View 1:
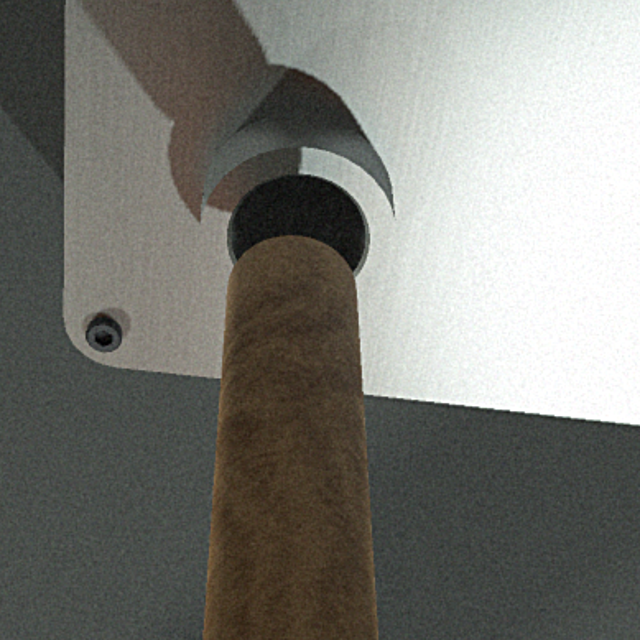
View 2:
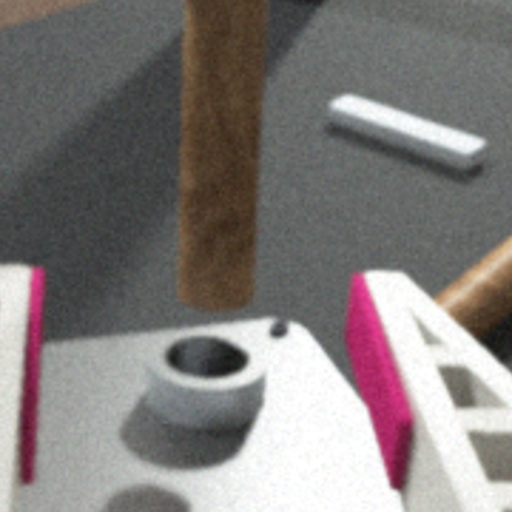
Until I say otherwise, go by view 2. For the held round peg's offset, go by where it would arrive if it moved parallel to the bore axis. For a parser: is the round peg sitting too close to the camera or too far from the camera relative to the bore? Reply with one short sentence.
It is too close to the camera.
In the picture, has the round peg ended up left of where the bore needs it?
No
